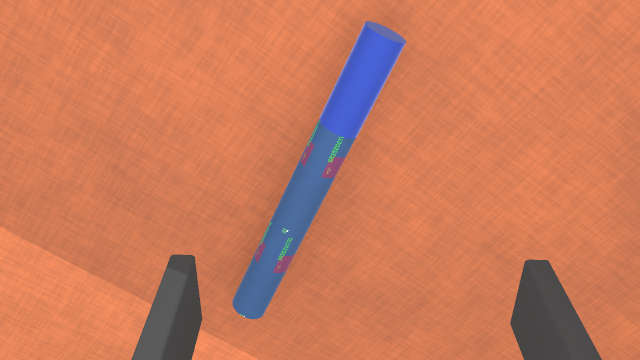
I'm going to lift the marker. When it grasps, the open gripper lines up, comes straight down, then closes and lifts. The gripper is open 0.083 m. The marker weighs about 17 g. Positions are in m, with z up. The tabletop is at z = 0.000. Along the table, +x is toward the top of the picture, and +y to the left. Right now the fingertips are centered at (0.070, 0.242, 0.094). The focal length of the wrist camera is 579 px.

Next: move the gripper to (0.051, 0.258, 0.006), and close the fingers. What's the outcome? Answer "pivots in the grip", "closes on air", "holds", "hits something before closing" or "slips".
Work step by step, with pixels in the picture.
Open fingertips: (206, 182) and (408, 184)
Their height above the table: 0.006 m
Way in: clear.
The fingers overlap it by 0.010 m from their tips.
Width at the pads: 0.025 m
Once gripped, the pads press on it head-on.
Weight: about 17 g
Center of mass: (308, 187), 0.000 m horizontally from the middle of where it's gripped
The pads can hold that.
Answer: holds

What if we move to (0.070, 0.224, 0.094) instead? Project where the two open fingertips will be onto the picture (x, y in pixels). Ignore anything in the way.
(269, 286) and (586, 291)

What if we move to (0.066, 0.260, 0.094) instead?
(134, 300) and (445, 304)

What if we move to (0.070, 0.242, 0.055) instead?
(222, 205) and (480, 208)
